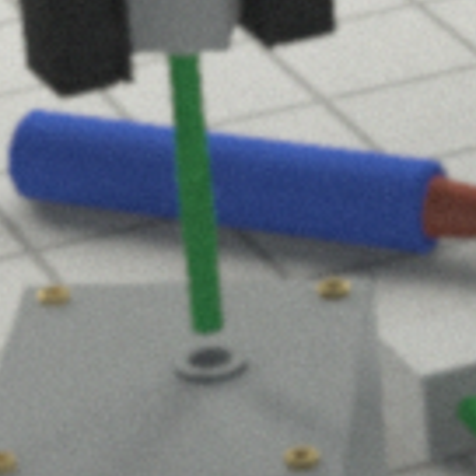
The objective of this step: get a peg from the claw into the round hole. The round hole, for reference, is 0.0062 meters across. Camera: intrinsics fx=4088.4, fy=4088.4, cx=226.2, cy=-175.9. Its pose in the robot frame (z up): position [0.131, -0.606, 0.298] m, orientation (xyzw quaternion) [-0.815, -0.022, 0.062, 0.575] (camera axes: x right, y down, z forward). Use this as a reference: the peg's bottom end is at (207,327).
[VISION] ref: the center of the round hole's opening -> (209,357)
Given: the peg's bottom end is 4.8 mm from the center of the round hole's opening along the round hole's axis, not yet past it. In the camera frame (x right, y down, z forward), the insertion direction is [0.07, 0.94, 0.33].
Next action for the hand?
It's lined up and straight, so slide it straight in.
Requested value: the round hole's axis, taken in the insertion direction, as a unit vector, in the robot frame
[0.00, 0.00, -1.00]
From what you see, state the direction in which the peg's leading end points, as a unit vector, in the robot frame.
[0.00, 0.00, -1.00]
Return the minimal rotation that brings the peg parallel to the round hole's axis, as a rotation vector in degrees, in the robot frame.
[0, 0, 0]
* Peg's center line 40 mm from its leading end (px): (184,63)
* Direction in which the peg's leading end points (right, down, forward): [0.08, 0.94, 0.33]
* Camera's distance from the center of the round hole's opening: 57.7 cm
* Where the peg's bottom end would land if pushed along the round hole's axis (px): (210,358)
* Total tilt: 0 degrees
